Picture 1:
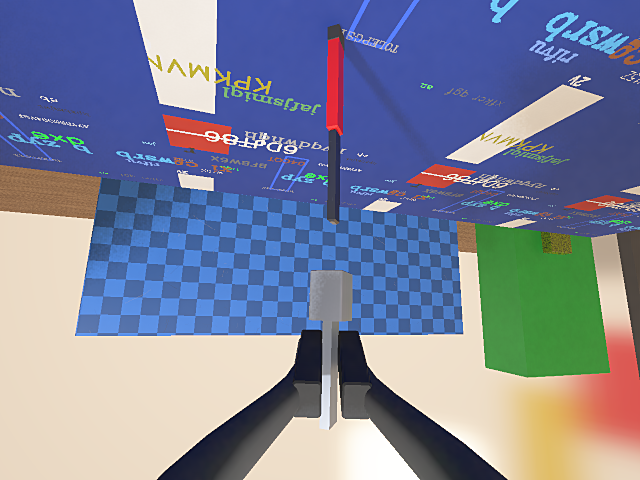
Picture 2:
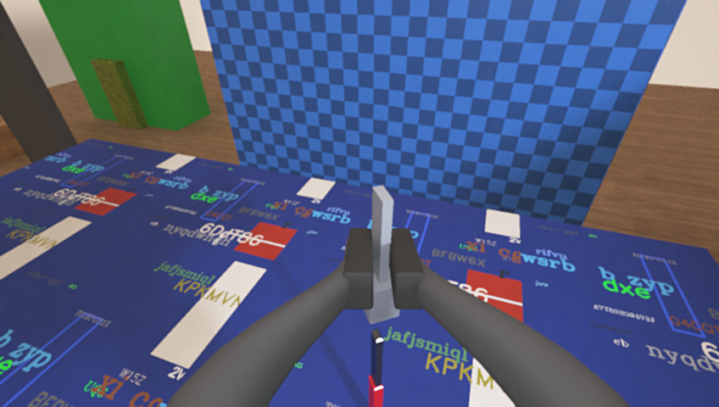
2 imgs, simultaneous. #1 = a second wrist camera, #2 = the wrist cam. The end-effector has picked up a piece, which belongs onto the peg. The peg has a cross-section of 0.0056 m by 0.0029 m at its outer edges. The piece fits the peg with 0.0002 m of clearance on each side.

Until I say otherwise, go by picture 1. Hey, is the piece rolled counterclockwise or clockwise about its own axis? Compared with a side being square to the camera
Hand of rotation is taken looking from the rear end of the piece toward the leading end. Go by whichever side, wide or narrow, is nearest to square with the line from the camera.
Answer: counterclockwise
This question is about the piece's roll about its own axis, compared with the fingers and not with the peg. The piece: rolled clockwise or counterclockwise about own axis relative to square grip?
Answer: counterclockwise
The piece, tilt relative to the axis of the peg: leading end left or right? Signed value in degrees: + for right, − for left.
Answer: 0.6
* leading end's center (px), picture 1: (332, 272)
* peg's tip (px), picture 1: (333, 223)
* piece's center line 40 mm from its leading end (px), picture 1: (329, 397)
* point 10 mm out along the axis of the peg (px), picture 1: (332, 251)
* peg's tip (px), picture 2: (377, 334)
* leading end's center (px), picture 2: (378, 305)
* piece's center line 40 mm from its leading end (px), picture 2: (381, 216)
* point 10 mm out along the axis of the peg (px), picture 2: (377, 318)
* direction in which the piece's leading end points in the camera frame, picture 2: [0.00, 0.81, 0.59]
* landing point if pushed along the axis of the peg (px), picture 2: (377, 333)
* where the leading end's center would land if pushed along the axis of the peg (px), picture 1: (333, 223)
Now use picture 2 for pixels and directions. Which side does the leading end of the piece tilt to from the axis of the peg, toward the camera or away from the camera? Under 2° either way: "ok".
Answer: ok
